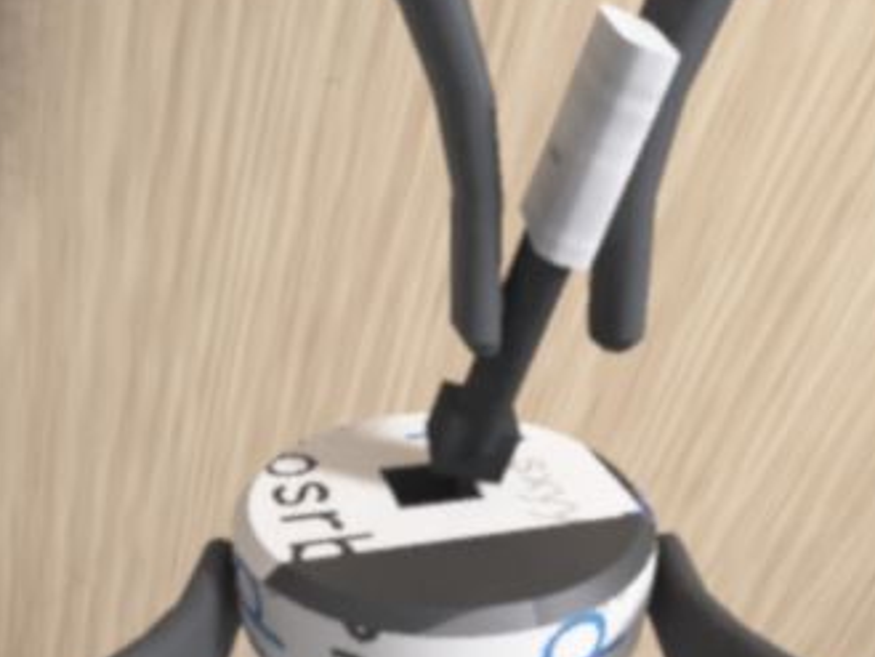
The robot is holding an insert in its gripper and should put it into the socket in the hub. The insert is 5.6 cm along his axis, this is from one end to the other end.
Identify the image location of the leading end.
(461, 458)
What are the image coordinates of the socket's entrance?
(430, 483)
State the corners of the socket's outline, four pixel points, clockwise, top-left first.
(380, 468), (457, 460), (482, 498), (400, 508)
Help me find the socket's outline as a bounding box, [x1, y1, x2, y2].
[380, 460, 482, 508]
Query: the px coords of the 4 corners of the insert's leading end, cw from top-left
(424, 431), (488, 444), (498, 486), (431, 472)
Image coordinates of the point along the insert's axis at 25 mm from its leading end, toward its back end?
(528, 295)
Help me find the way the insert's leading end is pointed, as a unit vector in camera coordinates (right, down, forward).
[-0.34, 0.72, 0.60]
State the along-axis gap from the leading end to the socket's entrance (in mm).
3
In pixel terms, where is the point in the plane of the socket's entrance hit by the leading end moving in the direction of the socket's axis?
(460, 479)
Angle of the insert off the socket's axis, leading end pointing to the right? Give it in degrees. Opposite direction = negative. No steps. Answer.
-17
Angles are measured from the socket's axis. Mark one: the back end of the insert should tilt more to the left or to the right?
left
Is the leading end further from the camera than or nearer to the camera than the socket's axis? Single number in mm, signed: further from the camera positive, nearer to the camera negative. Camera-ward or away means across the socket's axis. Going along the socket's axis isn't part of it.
1
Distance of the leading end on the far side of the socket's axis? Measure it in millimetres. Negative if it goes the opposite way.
1
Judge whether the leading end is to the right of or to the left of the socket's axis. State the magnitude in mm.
4 mm right
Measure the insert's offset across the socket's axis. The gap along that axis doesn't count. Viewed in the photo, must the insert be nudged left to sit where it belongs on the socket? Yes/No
Yes
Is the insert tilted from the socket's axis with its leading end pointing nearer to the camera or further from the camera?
further
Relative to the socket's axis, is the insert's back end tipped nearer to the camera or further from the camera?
nearer
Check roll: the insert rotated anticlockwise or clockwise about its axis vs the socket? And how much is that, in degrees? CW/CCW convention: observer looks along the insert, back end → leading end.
9° clockwise
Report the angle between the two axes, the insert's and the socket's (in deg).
19
